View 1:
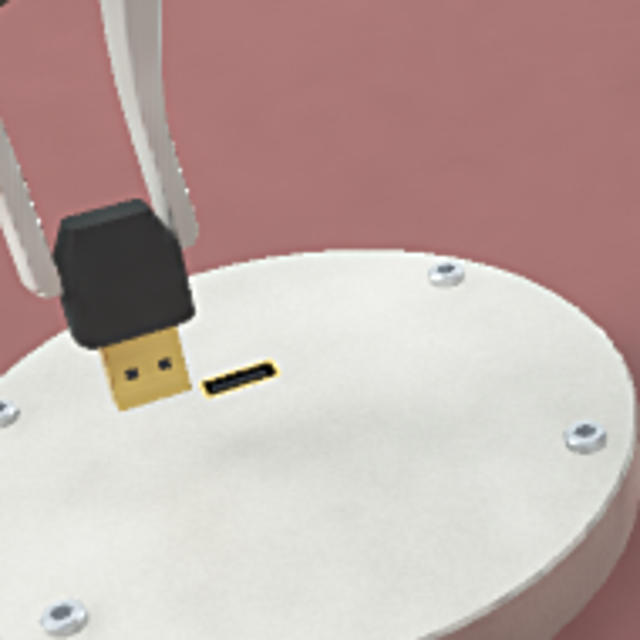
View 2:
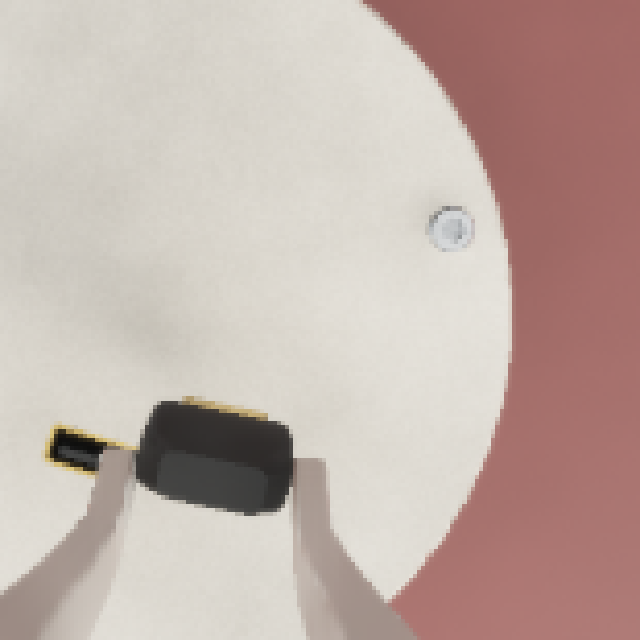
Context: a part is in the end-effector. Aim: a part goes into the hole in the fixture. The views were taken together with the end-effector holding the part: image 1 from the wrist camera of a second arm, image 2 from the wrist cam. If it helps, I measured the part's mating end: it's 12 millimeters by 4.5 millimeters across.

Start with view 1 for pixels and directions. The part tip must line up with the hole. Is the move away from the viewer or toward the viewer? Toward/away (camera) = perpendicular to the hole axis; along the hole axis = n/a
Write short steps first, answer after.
View 1: tip at (152, 396), hole at (239, 378)
View 2: tip at (222, 418), hole at (92, 455)
Let g be the gap along the axis, d the offset away from view 1's camera, and s the offset to the right in view 1
s ≈ -14.4 mm
In view 1 it looks 0.5 mm out along the axis: 0.85 g + 0.53 d + 0.02 s = 0.5
In view 2 it looks -10.3 mm out along the axis: 0.23 g + 0.97 d - 0.09 s = -10.3
Solving: g = 9.8 mm, d = -14.3 mm
Final answer: Away
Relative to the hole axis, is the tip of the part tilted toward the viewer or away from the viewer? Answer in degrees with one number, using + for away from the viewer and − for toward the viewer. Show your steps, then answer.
If it were straight, the part would be seen about 58° from end-on
It's seen about 63° from end-on
Its back end leans 63 - 58 = 5° away from the viewer, so its tip points toward the viewer
Final answer: -5
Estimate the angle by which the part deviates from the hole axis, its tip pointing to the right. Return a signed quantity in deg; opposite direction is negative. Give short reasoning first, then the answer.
Tip at (152, 396)
20 mm back along its center line: (121, 277)
If it were straight, that would be at (116, 283)
The difference has a component of 6.6 px to the right
At about 6.83 px/mm, that's 6.6 / 6.83 = 1.0 mm
Its back end leans asin(1.0 / 20) = 3° that way, so its tip points to the left
Final answer: -3
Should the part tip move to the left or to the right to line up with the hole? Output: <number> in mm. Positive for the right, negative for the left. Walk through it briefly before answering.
Tip at (152, 396), hole at (239, 378)
Gap along the axis ≈ 9.6 mm
Pushed straight in, it lands at (168, 445)
Its miss has a component of 87.4 px to the left
Scale that way ≈ 6.06 px/mm
Offset = 87.4 / 6.06 = 14.4 mm
Final answer: 14.4
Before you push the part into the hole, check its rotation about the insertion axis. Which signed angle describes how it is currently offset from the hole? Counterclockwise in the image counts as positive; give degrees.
+6°
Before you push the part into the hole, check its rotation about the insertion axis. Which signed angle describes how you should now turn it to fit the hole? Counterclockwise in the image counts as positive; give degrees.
-6°
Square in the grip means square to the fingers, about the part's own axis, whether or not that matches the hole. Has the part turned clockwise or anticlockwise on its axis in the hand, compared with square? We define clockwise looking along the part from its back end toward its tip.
Clockwise
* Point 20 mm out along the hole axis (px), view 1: (211, 274)
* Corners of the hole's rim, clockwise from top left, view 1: (201, 382), (270, 360), (278, 374), (208, 397)
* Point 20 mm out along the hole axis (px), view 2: (81, 489)
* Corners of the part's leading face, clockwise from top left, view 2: (183, 394), (268, 412), (261, 443), (177, 425)
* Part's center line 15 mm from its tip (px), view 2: (217, 448)
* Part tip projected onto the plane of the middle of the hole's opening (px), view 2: (220, 406)
